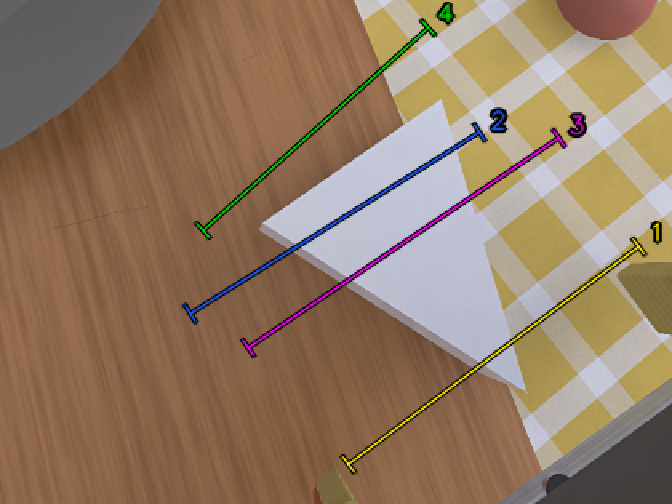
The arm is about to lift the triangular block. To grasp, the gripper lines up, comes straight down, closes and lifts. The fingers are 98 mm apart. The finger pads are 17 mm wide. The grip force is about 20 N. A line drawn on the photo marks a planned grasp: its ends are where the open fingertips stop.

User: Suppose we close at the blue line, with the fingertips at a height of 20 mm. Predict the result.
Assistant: It's held firmly, and lifts cleanly.
